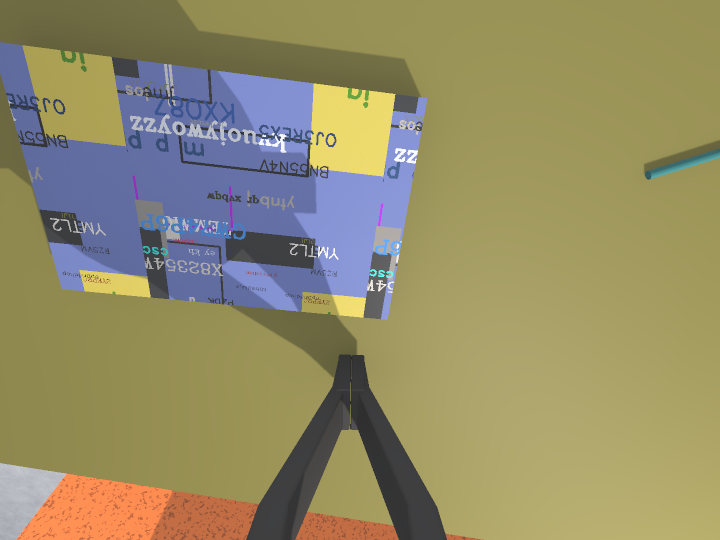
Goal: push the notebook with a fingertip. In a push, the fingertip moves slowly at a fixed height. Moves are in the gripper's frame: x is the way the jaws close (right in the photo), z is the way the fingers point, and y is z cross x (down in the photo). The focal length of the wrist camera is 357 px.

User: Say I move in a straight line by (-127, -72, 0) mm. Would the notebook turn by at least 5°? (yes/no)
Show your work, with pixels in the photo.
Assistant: The push goes from (351, 373) to (21, 223).
In the photo, it goes mostly left.
The center of mass is at (228, 200).
The push's line passes below the center of mass.
Pushing left, below the center of mass, turns it clockwise.
Answer: yes
